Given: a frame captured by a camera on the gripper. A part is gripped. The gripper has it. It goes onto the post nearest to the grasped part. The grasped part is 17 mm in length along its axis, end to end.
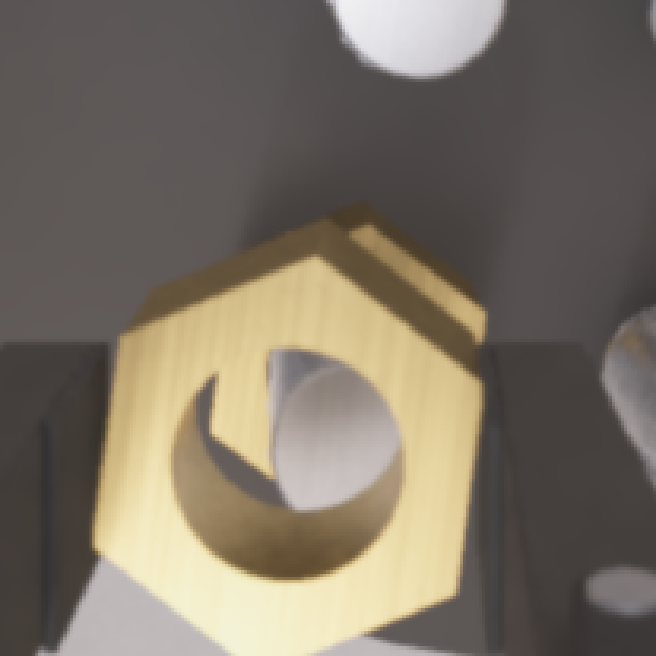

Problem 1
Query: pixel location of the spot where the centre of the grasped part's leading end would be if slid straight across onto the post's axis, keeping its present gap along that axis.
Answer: (365, 505)
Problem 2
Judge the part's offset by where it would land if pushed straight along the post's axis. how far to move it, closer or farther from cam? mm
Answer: farther, 10.6 mm
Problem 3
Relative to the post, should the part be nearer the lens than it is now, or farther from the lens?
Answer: Farther
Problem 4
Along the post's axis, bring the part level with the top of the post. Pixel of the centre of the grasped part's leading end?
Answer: (300, 357)
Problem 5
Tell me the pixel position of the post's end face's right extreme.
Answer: (442, 442)
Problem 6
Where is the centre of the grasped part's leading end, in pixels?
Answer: (301, 403)
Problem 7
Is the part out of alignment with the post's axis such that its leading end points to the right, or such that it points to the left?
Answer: Right
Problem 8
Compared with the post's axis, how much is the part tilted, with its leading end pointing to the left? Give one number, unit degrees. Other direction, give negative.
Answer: -4
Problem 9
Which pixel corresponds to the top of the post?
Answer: (358, 450)
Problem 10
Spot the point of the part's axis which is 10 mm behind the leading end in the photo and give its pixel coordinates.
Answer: (293, 438)
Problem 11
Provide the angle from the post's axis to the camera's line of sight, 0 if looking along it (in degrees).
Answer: 19°
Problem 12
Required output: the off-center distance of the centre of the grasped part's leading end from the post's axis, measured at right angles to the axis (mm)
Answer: 12.0 mm
